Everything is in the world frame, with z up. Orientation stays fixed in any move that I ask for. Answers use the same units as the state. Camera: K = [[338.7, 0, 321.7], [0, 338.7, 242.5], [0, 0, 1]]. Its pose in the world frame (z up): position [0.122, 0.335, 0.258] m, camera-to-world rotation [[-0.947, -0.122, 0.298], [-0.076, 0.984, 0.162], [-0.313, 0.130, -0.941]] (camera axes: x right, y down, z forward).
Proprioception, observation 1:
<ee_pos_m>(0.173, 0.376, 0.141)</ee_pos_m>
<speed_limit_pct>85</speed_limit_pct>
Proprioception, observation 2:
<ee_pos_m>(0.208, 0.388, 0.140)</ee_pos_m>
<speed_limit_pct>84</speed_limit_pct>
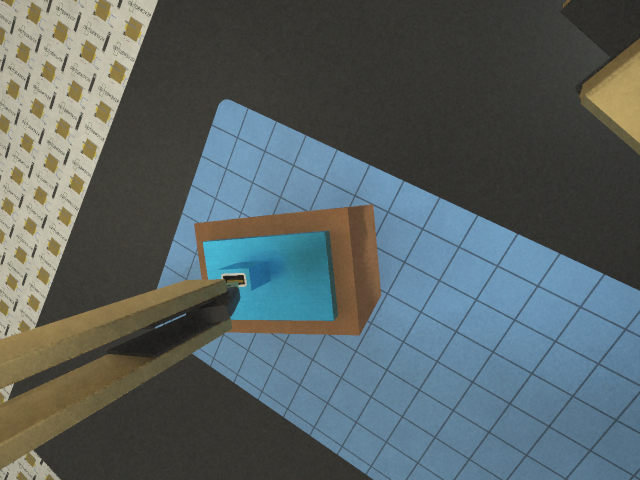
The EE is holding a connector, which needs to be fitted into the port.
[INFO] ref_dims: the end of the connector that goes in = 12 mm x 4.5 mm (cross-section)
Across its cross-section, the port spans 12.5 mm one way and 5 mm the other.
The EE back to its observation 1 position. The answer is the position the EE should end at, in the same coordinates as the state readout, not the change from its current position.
(0.173, 0.376, 0.141)
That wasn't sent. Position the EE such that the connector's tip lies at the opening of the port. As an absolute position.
(0.211, 0.388, 0.129)
